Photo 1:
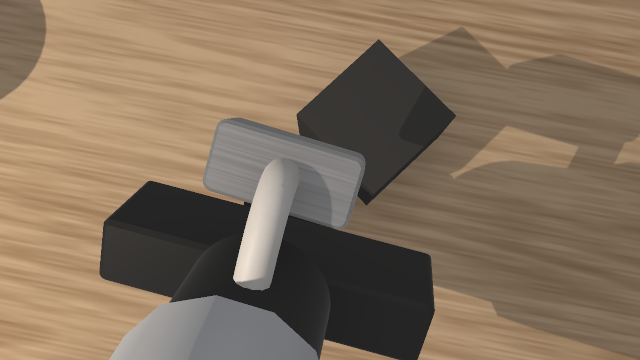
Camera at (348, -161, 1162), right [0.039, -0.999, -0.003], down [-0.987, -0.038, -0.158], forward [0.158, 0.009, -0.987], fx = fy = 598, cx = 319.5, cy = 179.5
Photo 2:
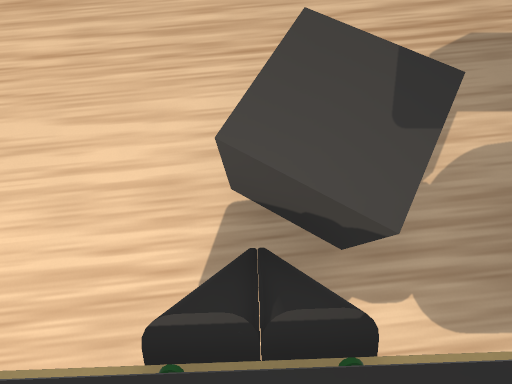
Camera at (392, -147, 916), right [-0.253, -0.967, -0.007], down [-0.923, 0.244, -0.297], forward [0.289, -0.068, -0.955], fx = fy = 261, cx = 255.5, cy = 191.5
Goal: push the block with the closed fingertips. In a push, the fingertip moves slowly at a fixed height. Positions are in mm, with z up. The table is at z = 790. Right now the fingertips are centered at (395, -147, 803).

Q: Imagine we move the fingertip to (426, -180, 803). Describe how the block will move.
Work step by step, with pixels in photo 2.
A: The push goes from (257, 266) to (308, 180).
In photo 2, it goes mostly up.
The center of mass is at (325, 142). Projected to the push's height, it's at (318, 155).
The push's line passes through the center of mass.
Pushing up, through the center of mass, slides it with almost no turn.
Answer: It slides along with almost no turn.

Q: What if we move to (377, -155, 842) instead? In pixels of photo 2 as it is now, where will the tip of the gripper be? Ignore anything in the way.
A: (303, 325)

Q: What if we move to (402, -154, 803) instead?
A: (268, 246)
